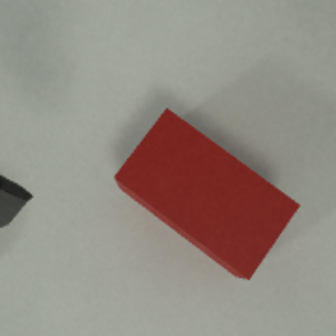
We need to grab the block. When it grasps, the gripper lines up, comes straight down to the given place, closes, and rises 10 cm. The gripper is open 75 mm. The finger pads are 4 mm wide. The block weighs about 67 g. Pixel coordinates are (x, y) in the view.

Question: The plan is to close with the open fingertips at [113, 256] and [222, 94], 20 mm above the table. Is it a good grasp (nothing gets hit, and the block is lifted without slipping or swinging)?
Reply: Yes.
